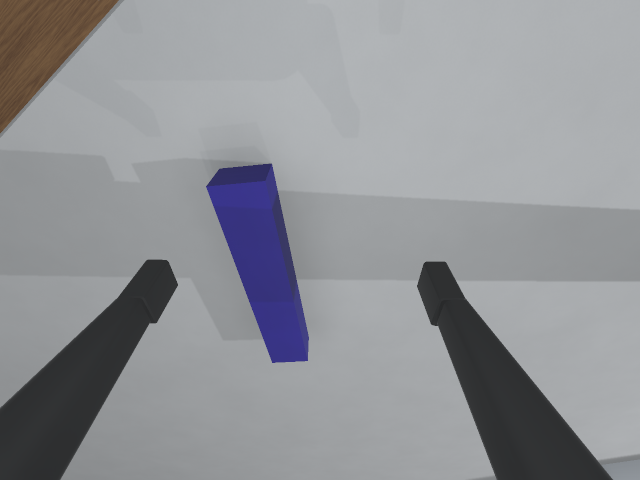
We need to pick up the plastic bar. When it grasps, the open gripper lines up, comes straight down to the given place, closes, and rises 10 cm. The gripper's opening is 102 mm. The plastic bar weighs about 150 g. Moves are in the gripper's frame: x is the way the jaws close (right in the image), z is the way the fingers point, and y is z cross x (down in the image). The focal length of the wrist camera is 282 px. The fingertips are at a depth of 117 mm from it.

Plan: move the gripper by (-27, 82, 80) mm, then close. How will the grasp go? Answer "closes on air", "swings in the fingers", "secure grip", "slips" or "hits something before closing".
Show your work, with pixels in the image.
Open fingertips: (212, 278) and (337, 279)
Their height above the table: 5 mm
Way in: clear.
The fingers overlap it by 20 mm from their tips.
Width at the pads: 34 mm
Once gripped, the pads press on it about 5° from head-on.
Weight: about 150 g
Center of mass: (272, 283), 2 mm horizontally from the middle of where it's gripped
The pads can hold that.
Answer: secure grip
